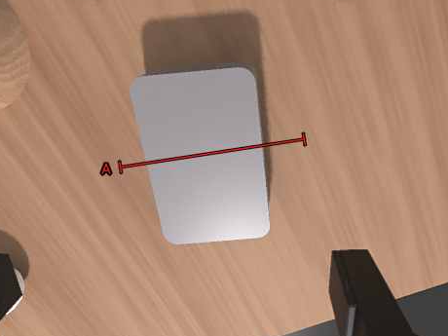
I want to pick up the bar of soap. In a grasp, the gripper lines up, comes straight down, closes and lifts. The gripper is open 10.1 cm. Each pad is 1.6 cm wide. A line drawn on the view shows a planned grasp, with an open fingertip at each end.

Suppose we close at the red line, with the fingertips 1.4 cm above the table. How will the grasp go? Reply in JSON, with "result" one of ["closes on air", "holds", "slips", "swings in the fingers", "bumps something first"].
{"result": "holds"}
